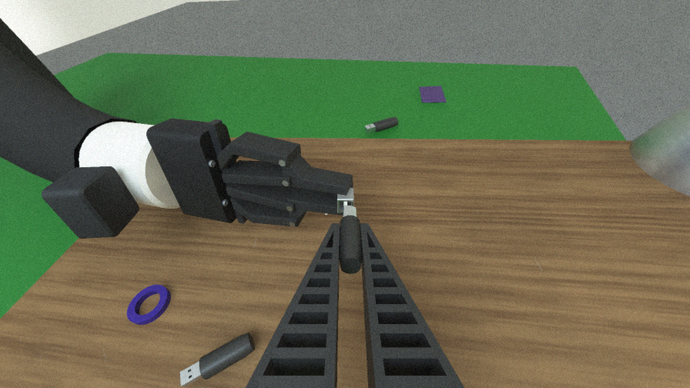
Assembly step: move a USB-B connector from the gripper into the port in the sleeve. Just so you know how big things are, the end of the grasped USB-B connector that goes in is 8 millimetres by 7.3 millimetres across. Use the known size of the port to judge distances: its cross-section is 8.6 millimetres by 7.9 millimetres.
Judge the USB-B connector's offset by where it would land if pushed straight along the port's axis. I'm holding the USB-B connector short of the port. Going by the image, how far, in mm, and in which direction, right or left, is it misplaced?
2.5 mm, right

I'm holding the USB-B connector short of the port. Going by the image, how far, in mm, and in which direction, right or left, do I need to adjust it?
2.5 mm, left

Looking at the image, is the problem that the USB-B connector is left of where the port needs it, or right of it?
It's right of it.

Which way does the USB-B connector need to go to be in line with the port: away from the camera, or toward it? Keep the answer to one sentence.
It needs to go away from the camera.
